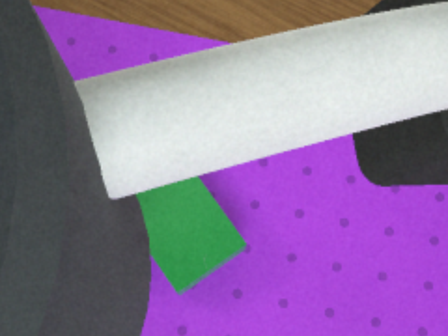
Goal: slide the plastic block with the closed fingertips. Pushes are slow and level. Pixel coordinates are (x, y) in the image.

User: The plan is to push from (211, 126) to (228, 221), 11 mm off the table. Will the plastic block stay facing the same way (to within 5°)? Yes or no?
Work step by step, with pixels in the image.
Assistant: In the image, it goes mostly down.
The center of mass is at (177, 221).
The push's line passes right of the center of mass.
Pushing down, right of the center of mass, turns it clockwise.
Answer: No
